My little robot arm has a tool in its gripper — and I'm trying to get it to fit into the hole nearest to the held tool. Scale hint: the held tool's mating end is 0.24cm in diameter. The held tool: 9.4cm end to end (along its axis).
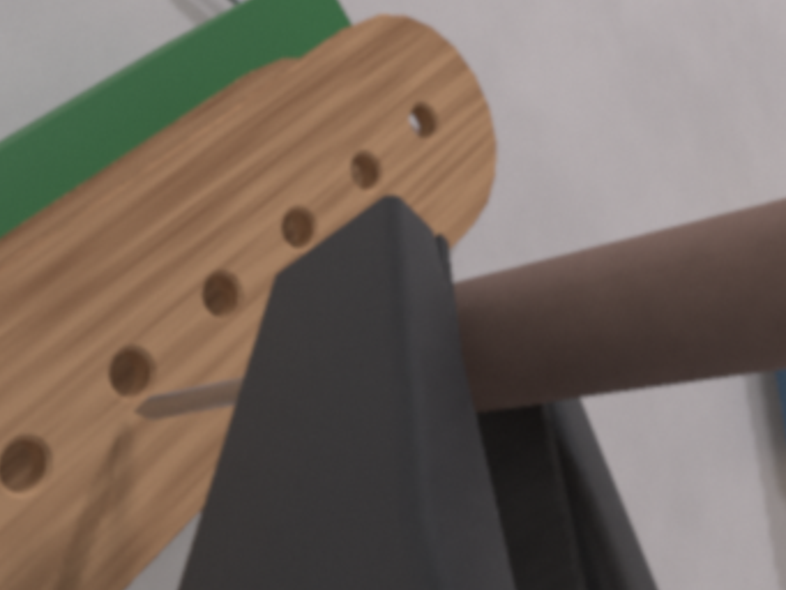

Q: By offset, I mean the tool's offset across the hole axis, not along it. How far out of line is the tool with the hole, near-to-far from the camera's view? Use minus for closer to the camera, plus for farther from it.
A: -1 mm

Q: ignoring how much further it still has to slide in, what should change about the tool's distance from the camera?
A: make it farther

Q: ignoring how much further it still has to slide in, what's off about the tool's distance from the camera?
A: it's too close

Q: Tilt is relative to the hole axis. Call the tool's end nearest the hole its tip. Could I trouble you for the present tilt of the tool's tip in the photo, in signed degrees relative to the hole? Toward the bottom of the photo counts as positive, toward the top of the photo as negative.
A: +3°

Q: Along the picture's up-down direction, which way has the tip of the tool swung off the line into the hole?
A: Downward

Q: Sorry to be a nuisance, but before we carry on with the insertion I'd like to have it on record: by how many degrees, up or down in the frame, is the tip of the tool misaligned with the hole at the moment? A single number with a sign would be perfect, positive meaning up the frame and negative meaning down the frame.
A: -3°

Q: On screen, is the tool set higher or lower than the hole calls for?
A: lower

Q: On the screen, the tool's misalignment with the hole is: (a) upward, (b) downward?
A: (b) downward

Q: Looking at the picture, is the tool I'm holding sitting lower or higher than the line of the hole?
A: lower
